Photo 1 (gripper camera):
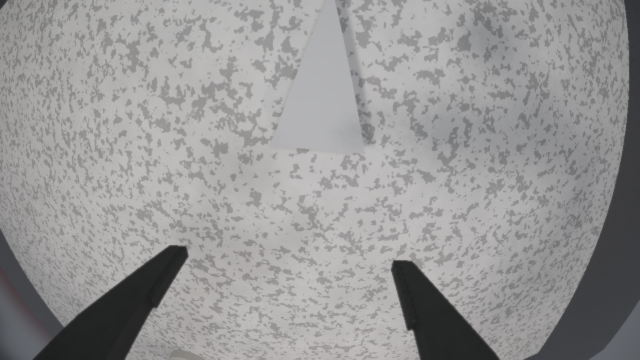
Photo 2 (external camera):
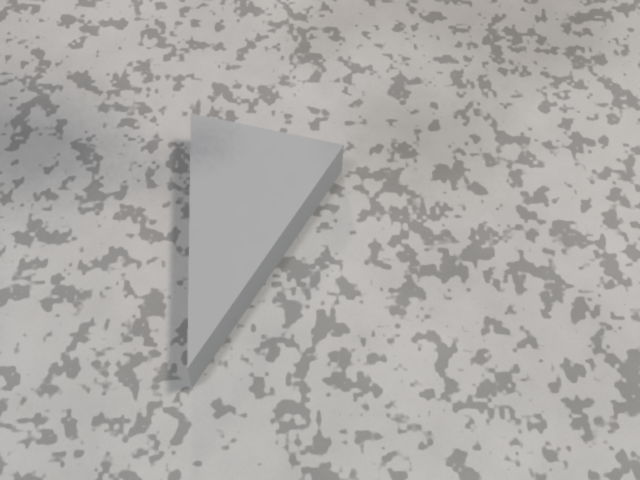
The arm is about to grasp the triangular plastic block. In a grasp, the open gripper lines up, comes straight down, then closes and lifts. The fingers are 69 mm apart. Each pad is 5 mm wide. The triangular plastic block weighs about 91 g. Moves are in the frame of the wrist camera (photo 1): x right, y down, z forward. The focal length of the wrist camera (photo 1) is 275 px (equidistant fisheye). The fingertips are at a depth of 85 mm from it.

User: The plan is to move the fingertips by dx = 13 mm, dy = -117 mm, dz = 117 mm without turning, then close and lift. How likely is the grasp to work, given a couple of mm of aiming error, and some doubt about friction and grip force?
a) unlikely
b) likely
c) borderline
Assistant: b

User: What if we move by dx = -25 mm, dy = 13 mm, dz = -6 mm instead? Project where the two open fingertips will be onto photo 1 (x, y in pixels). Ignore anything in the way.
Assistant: [128, 282] and [314, 311]

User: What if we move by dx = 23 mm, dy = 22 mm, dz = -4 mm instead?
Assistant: [251, 320] and [450, 320]

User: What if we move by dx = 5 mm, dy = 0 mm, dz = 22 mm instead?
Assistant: [222, 238] and [389, 247]

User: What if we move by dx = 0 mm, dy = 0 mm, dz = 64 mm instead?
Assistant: [239, 223] and [362, 229]

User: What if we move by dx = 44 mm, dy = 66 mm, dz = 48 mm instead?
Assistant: [318, 343] and [435, 338]

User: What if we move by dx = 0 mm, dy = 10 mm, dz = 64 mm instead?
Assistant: [240, 240] and [361, 247]

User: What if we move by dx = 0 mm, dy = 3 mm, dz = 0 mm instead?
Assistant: [188, 259] and [391, 273]

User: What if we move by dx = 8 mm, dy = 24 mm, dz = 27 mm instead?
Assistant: [235, 288] and [389, 296]
